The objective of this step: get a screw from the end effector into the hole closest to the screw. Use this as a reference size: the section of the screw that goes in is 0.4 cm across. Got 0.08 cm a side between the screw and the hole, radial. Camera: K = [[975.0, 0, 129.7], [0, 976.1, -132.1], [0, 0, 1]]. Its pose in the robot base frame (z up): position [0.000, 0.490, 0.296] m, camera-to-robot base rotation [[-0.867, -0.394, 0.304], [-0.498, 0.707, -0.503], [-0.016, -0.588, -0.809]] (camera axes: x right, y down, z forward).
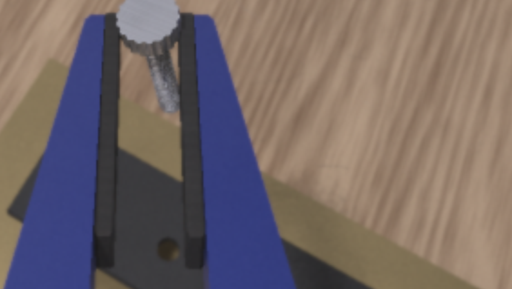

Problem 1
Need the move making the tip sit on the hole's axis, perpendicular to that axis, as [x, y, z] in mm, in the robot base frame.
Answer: [-0.9, -0.1, 0.0]

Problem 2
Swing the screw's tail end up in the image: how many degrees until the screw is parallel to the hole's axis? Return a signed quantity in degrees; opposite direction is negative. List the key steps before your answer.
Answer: Tip at (171, 103)
20 mm back along its center line: (154, 40)
If it were straight, that would be at (173, 52)
The difference has a component of 13.0 px up in the image
At about 6.01 px/mm, that's 13.0 / 6.01 = 2.2 mm
Its tail end leans asin(2.2 / 20) = 6° that way, so its tip points down in the image
Answer: -6

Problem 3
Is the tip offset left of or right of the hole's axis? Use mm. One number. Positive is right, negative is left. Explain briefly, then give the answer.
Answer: Tip at (171, 103), hole at (168, 249)
Gap along the axis ≈ 88.7 mm
Pushed straight in, it lands at (164, 247)
Its miss has a component of 3.7 px left
Scale that way ≈ 4.14 px/mm
Offset = 3.7 / 4.14 = 0.9 mm
Answer: -0.9

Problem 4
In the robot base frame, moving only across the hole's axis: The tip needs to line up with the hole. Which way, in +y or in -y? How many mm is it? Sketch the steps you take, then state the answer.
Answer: Move right ≈ 0.9 mm, along [-0.87, -0.50, 0.00]
Move down in the image ≈ 0.4 mm, along [-0.50, 0.87, 0.00]
y: 0.9 × -0.5 + 0.4 × 0.87 = -0.1 mm
Answer: -y, 0.1 mm

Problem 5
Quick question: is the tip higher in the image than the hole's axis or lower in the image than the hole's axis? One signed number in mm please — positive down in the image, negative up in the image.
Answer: -0.4

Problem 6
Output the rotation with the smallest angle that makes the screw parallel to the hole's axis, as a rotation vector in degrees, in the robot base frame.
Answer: [-1, -10, 0]

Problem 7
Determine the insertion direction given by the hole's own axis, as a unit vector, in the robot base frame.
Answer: [0.00, 0.00, -1.00]

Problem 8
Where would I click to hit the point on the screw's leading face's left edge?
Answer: (159, 104)

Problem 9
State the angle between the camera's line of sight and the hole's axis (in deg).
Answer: 15 deg
